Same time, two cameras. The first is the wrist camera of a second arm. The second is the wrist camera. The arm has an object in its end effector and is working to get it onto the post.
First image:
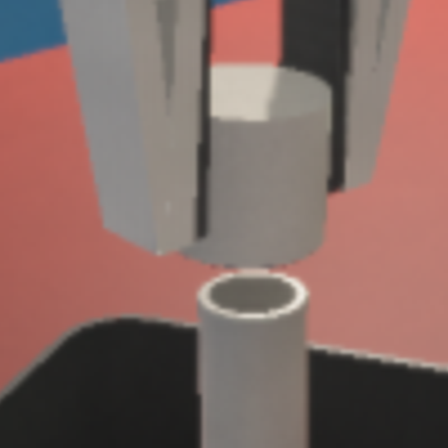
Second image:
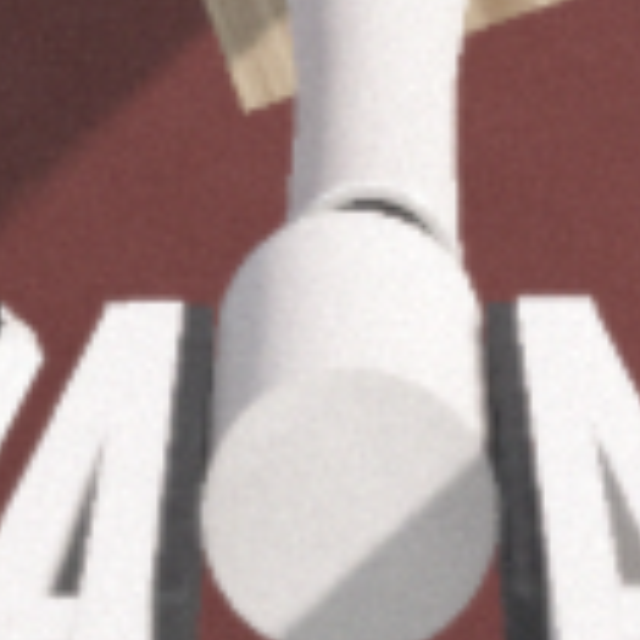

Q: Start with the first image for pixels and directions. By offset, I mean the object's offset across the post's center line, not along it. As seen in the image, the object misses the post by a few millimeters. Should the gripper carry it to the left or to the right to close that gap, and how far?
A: To the right, 0.8 mm
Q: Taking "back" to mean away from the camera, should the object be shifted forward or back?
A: back
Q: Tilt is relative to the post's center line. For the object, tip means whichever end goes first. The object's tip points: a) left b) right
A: a
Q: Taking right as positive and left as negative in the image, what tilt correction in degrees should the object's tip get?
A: 2°
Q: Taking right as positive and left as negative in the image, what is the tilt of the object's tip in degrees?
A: -2°
